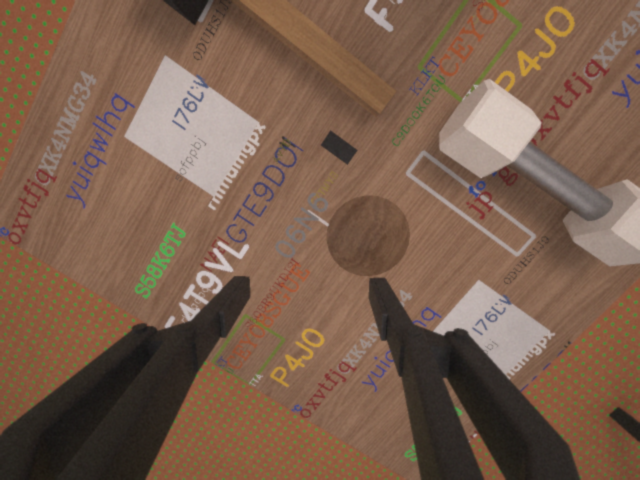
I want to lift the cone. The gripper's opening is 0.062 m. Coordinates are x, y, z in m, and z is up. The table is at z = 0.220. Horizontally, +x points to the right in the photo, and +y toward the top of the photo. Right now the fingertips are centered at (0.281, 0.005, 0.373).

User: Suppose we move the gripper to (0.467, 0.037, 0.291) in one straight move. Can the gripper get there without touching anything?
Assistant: Yes

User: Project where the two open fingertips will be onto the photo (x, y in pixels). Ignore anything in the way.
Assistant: (523, 206) and (609, 207)

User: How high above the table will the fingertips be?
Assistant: 0.071 m
